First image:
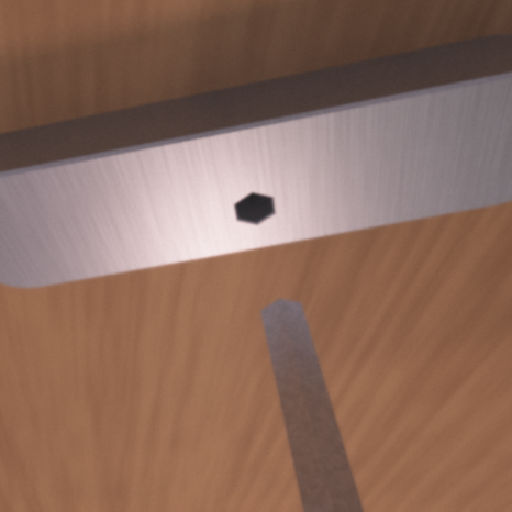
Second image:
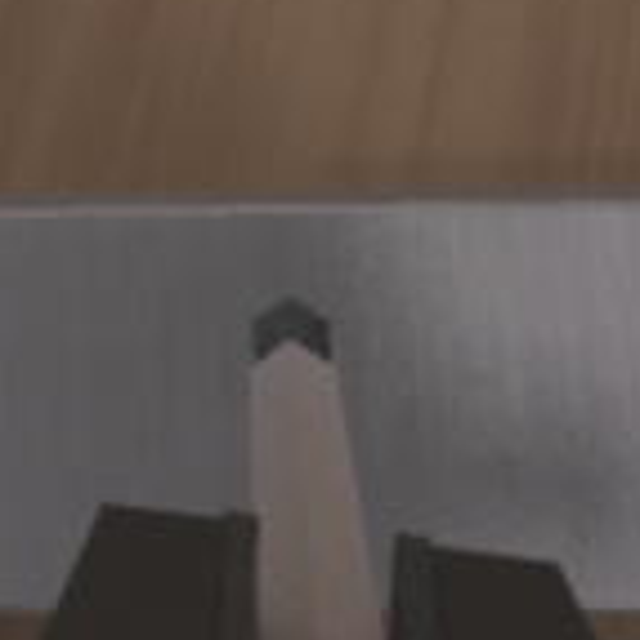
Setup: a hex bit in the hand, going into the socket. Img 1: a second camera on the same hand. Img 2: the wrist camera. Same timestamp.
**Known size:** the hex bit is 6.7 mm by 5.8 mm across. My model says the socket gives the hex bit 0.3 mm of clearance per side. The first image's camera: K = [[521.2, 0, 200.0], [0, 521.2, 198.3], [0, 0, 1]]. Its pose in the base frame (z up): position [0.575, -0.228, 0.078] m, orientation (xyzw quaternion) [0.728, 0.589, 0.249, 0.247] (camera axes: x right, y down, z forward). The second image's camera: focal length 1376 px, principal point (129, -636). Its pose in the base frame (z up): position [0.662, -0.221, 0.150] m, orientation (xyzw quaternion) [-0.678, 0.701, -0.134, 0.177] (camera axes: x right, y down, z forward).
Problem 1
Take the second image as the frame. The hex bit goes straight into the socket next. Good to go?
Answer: Not yet. Swing the hex bit's tail end 4 deg toward the top of the picture, pivoting on its tip. Move the hex bit 0.6 mm to the right and 1.3 mm toward the bottom of the picture. Then guide it straight in.
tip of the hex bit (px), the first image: (281, 312)
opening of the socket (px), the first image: (254, 209)
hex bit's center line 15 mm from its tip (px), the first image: (306, 407)
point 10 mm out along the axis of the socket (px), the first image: (264, 251)
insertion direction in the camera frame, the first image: [-0.07, -0.65, 0.75]
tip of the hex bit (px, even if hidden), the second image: (294, 394)
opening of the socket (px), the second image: (292, 350)
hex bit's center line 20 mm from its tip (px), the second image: (306, 518)
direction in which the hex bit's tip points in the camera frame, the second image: [0.08, 0.36, 0.93]
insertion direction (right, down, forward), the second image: [0.07, 0.43, 0.90]
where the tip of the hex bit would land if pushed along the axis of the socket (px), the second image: (284, 331)
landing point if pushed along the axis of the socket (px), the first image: (258, 213)
